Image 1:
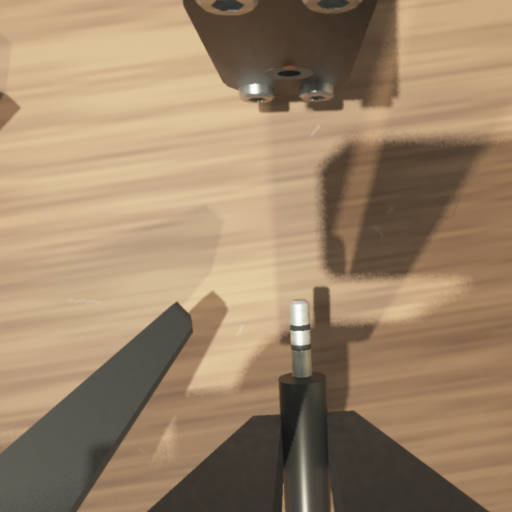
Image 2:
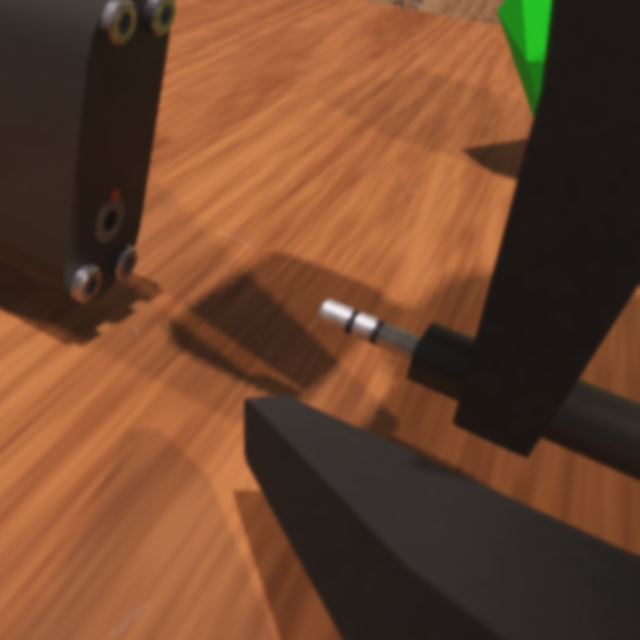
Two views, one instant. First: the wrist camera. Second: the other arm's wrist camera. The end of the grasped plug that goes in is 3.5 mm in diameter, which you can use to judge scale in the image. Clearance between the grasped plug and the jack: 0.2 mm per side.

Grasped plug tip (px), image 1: [299, 300]
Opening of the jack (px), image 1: [289, 73]
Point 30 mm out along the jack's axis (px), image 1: [297, 257]
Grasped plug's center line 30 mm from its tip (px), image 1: [305, 461]
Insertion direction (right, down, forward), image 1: [-0.04, -0.99, -0.17]
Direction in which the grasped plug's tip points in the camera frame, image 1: [-0.04, -0.99, -0.16]
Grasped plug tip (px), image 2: [321, 309]
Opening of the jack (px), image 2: [110, 220]
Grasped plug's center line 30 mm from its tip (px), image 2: [549, 404]
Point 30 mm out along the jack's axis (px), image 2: [274, 289]
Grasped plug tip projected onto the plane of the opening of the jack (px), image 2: [110, 220]
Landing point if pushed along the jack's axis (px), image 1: [289, 73]
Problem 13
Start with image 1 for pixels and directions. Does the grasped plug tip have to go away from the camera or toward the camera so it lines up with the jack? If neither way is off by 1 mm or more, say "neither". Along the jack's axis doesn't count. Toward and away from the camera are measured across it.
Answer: neither
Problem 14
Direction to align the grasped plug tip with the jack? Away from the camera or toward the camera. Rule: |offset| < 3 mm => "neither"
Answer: neither
